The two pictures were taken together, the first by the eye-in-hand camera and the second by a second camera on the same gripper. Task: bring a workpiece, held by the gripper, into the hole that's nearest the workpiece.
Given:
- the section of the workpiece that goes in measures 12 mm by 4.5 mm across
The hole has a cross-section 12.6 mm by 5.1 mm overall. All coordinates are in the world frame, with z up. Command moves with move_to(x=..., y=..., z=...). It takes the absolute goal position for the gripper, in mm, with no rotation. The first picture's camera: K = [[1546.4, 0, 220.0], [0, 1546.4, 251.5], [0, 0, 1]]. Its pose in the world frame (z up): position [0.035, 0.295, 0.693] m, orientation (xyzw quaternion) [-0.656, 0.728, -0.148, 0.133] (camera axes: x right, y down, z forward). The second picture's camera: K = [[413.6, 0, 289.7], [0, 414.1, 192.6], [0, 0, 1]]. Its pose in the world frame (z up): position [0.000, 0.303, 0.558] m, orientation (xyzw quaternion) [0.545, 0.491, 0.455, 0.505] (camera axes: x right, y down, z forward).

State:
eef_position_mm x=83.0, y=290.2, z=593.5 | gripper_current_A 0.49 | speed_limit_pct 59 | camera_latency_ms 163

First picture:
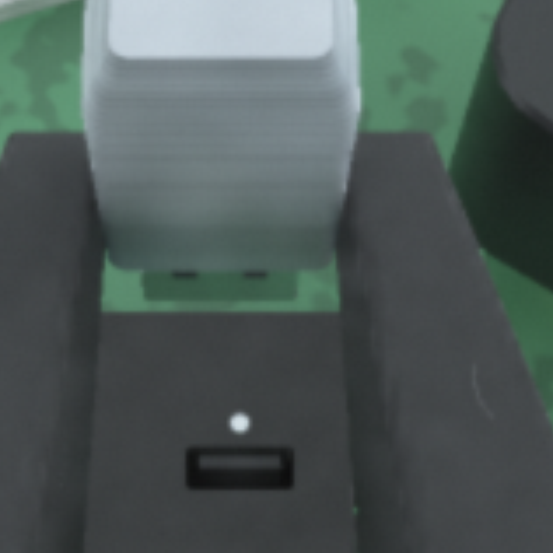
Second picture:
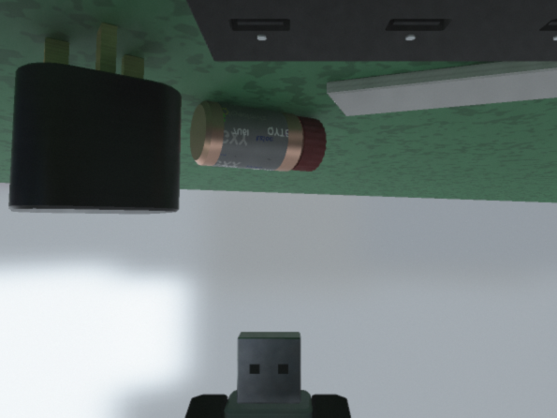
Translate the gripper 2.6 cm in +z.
move_to(x=83.0, y=290.2, z=619.5)
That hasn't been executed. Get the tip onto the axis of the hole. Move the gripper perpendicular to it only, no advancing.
move_to(x=83.8, y=287.8, z=593.5)
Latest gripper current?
0.49 A
